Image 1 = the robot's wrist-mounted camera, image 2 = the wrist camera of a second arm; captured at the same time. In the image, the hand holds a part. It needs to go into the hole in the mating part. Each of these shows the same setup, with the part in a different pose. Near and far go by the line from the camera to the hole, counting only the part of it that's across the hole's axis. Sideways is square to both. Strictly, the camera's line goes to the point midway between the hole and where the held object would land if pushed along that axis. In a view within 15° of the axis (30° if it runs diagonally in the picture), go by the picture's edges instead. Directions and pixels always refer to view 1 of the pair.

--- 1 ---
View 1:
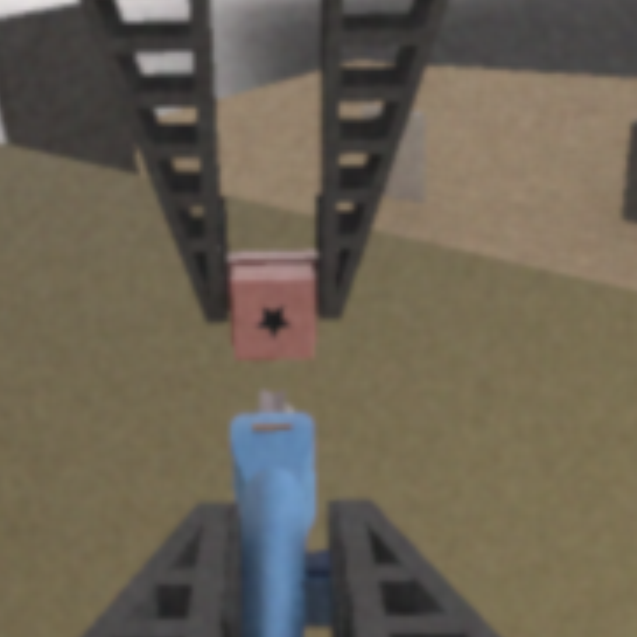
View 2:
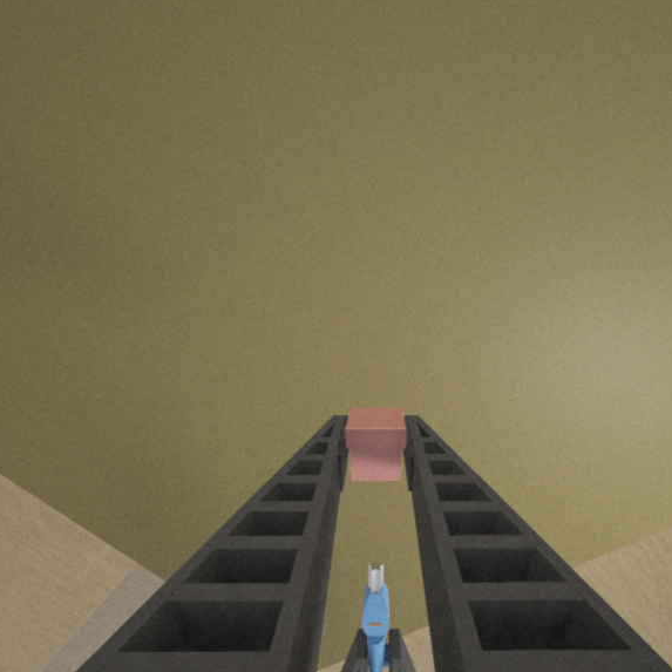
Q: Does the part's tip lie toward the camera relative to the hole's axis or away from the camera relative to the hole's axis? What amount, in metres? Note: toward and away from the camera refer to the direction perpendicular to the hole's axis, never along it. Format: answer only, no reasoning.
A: 0.0000 m
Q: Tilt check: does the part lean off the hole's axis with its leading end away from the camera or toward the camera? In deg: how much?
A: 0°

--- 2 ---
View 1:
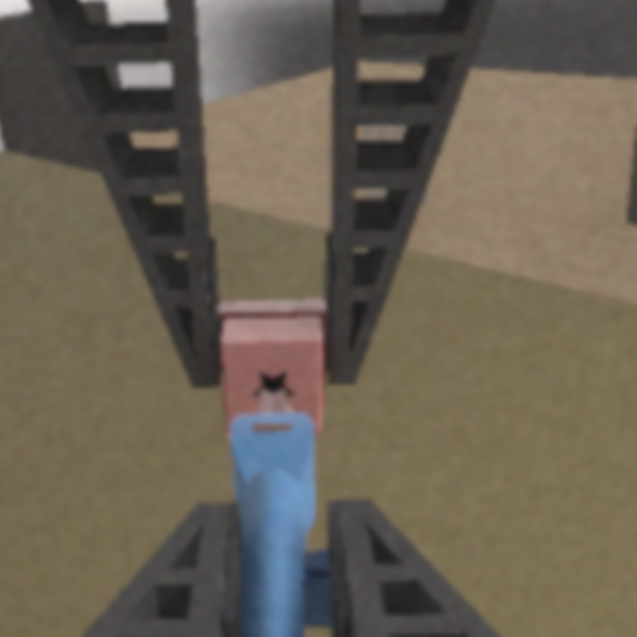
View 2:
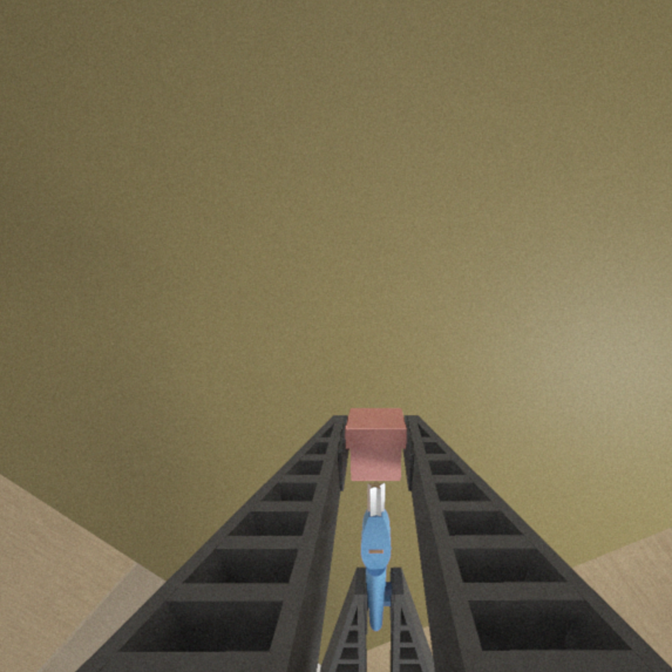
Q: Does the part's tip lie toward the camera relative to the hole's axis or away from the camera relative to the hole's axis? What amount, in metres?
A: 0.0001 m toward
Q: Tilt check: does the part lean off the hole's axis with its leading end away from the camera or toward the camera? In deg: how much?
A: 0°

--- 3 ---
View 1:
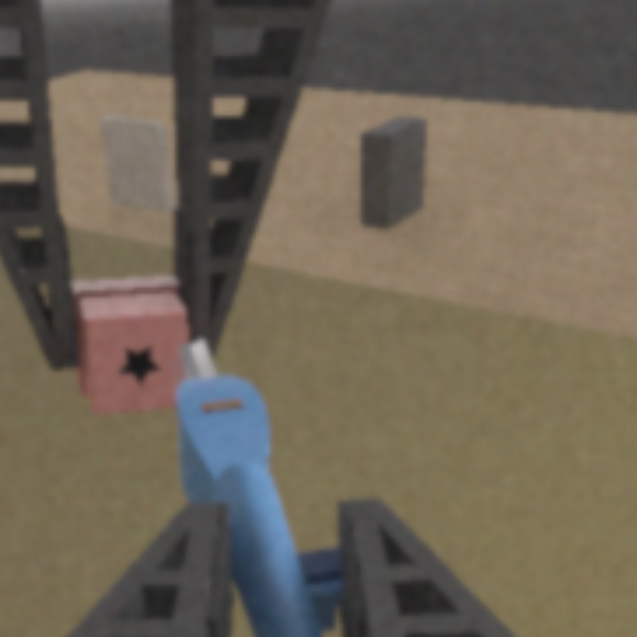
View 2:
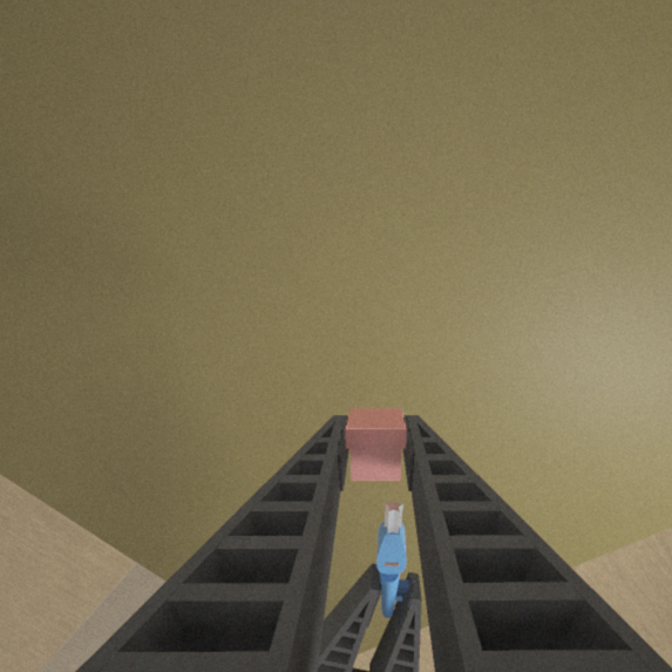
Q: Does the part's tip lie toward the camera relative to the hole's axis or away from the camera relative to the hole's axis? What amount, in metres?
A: 0.0026 m toward
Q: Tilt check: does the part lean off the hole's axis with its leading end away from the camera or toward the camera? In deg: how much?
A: 10° toward

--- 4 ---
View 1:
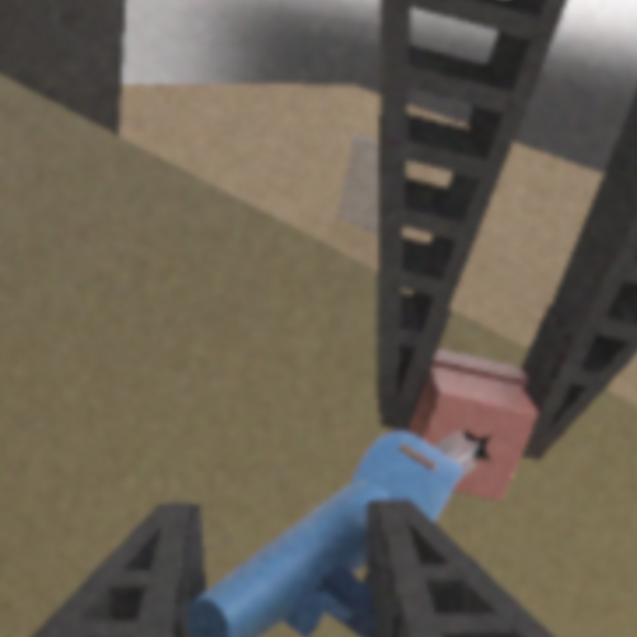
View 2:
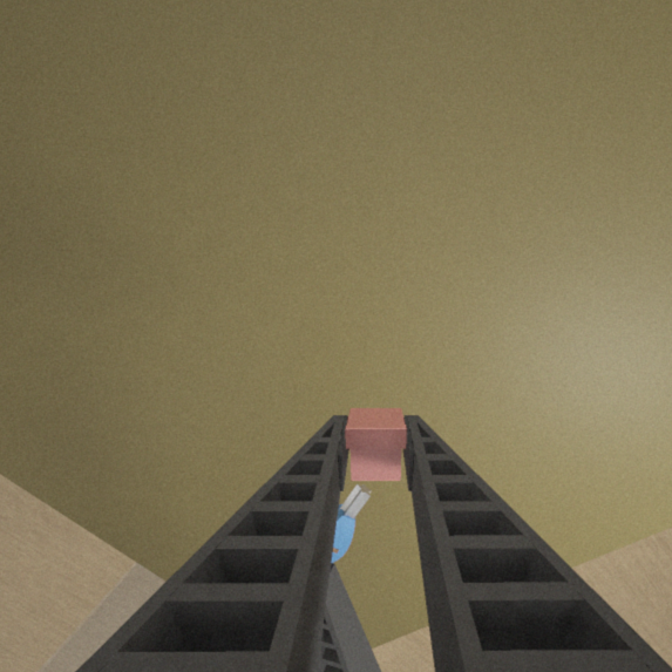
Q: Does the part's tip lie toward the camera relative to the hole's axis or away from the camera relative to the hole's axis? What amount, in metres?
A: 0.0053 m toward
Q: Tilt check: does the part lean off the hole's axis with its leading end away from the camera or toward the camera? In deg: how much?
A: 21° away

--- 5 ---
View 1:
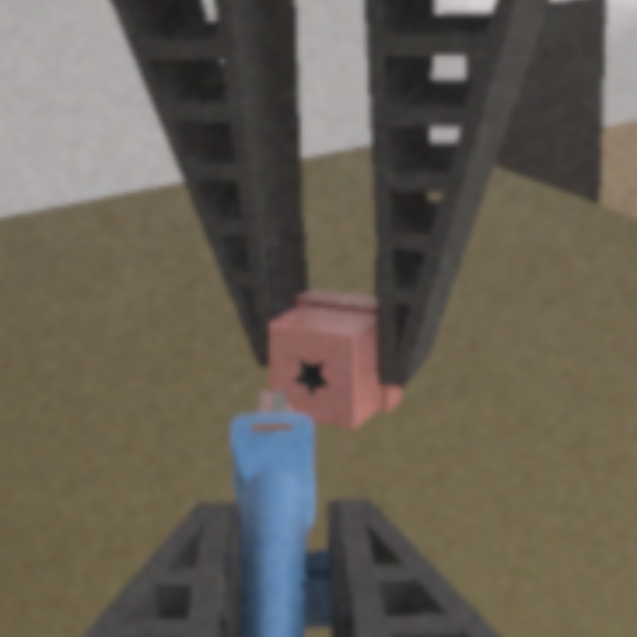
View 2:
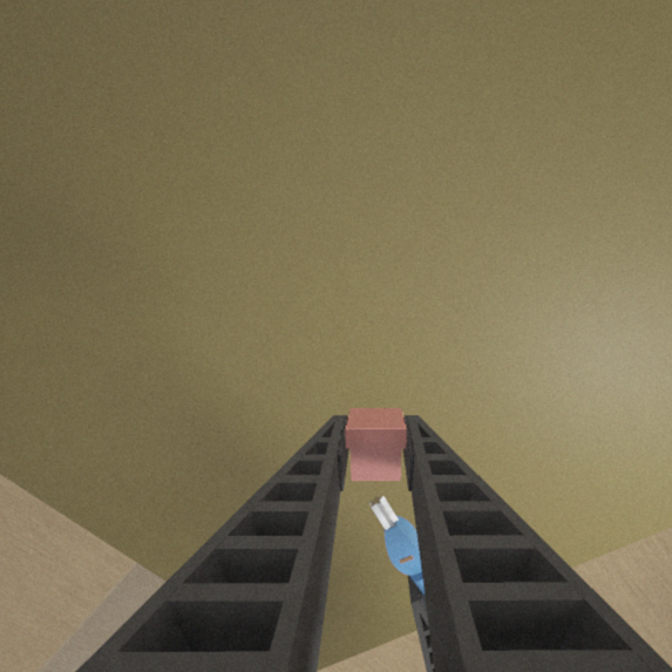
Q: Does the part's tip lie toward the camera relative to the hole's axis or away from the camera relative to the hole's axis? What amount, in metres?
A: 0.0000 m
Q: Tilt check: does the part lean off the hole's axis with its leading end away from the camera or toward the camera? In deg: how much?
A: 22° away
